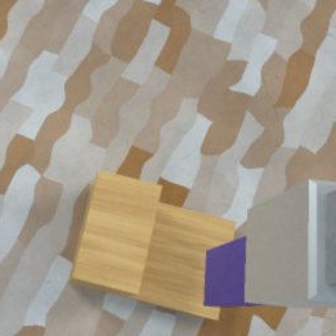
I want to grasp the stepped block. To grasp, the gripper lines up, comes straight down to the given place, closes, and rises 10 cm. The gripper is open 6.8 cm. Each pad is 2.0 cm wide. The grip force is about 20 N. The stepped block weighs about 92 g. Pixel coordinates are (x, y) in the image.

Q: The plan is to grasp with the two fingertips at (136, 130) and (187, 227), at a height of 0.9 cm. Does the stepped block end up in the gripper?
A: No.
